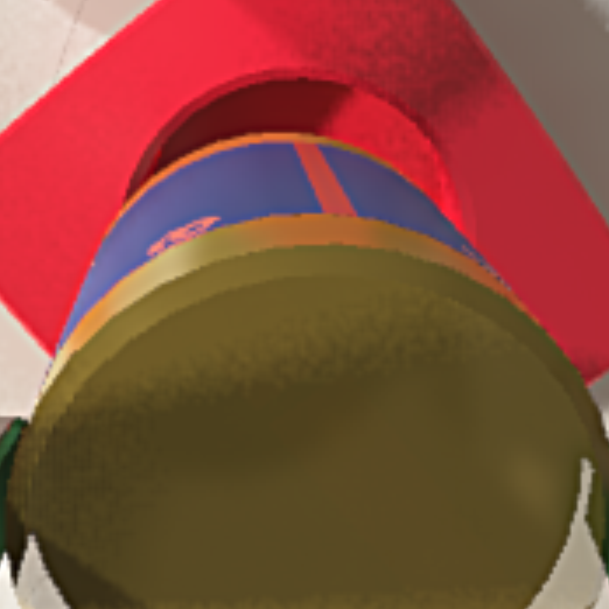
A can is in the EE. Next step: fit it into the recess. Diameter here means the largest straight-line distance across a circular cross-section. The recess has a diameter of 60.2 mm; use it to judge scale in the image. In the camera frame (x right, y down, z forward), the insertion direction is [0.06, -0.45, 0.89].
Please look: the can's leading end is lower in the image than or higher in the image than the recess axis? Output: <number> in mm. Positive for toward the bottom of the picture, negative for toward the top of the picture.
+2

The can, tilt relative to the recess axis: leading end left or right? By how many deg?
left, 3 deg

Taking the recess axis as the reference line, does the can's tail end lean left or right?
right

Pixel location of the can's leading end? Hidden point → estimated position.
(279, 324)

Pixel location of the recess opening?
(298, 246)

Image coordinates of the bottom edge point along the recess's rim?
(294, 401)

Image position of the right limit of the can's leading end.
(457, 327)

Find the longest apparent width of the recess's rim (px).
335 px

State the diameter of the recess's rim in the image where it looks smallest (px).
321 px

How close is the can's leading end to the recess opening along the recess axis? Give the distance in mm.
Unclear when looking along the axis: about 33 to 53 mm. A side view would settle it.

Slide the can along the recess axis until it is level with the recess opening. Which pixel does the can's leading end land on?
(280, 255)
